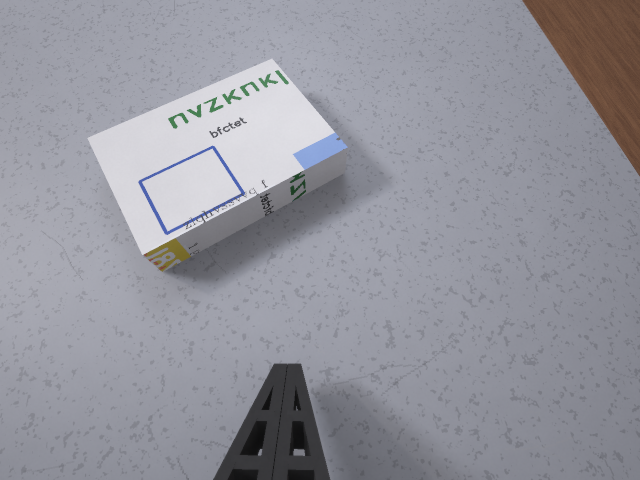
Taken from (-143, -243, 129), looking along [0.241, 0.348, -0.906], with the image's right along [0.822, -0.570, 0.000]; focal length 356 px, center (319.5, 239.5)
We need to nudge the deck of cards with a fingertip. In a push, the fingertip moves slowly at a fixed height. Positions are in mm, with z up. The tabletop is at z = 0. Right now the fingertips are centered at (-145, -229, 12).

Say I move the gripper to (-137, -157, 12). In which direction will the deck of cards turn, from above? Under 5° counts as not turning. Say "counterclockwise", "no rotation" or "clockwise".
clockwise

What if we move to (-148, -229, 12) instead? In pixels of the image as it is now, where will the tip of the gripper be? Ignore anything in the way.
(280, 376)

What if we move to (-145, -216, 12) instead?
(265, 334)
